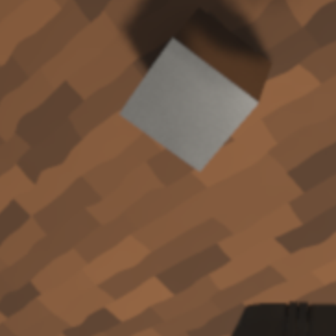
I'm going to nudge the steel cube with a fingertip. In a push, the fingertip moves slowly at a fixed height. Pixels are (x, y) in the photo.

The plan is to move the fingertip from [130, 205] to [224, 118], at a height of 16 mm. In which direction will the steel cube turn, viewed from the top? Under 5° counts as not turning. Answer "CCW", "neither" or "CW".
CCW
